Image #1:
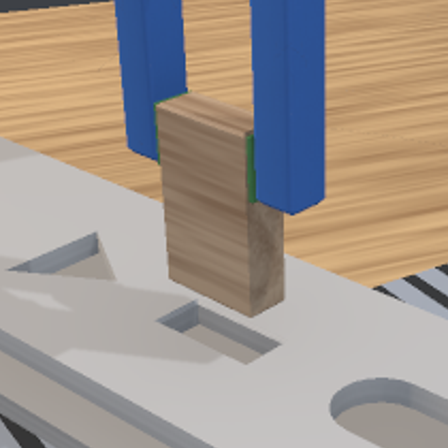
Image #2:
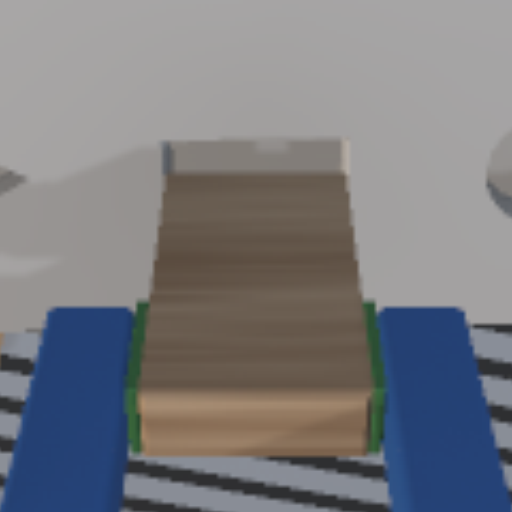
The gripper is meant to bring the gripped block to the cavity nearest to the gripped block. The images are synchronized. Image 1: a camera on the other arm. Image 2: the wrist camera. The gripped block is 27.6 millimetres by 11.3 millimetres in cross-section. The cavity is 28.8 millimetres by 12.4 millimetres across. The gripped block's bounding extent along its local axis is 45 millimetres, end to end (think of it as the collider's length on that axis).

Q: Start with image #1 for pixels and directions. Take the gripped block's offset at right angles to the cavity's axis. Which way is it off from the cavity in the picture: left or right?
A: Right
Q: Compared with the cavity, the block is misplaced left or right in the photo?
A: Right
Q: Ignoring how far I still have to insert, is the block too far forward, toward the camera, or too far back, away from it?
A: It's too far back.
